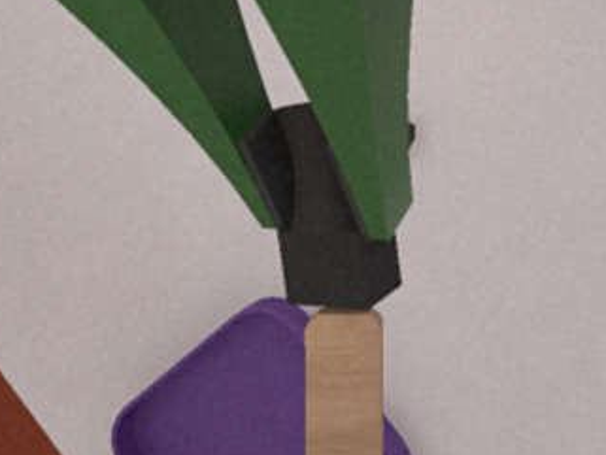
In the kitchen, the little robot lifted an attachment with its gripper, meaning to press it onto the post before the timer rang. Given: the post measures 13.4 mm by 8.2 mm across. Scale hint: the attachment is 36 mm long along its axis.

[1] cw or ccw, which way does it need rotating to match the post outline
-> ccw
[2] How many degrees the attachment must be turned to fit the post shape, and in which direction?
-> 28° counterclockwise
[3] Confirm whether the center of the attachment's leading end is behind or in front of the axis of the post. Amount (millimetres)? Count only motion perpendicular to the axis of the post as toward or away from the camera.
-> 1.5 mm behind
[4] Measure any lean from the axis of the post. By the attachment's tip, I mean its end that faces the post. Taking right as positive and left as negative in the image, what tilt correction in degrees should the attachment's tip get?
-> -7°
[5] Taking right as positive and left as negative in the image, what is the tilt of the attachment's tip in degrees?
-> 7°
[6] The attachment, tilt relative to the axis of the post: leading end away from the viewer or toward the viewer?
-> Away
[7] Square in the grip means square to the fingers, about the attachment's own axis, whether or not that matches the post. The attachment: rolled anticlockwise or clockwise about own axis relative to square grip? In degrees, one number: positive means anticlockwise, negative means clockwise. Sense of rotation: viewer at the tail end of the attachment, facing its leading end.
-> 0
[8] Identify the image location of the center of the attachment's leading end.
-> (345, 294)
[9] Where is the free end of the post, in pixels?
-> (345, 310)
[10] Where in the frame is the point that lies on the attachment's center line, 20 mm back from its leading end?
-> (331, 189)
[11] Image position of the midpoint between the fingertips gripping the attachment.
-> (338, 219)
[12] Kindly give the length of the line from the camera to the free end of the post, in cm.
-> 14.1 cm
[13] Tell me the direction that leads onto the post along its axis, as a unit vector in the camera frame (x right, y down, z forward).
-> [0.00, 1.00, 0.01]
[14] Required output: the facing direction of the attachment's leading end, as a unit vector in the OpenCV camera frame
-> [0.12, 0.99, 0.09]
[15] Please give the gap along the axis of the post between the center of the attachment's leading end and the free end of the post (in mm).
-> 2.5
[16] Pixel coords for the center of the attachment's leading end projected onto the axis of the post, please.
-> (345, 296)
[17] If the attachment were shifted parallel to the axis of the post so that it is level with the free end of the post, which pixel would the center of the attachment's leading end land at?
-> (345, 308)
